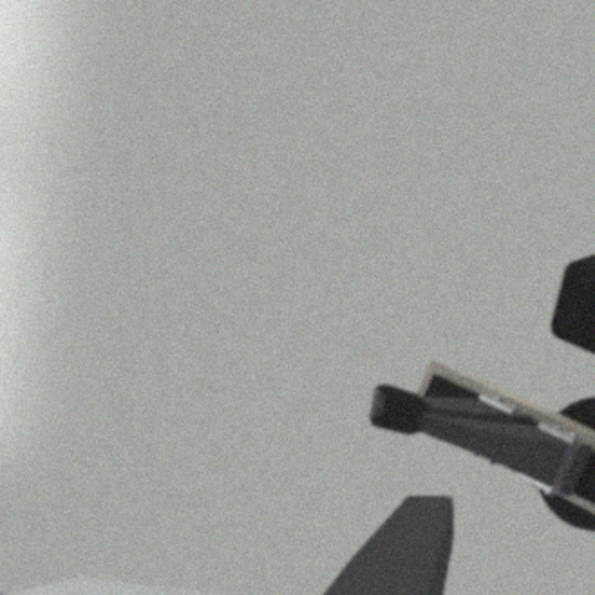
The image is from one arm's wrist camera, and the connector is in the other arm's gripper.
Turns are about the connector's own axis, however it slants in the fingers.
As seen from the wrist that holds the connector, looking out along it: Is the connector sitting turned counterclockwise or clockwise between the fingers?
clockwise
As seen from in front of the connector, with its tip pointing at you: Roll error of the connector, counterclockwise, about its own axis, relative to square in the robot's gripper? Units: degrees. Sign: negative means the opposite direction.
19
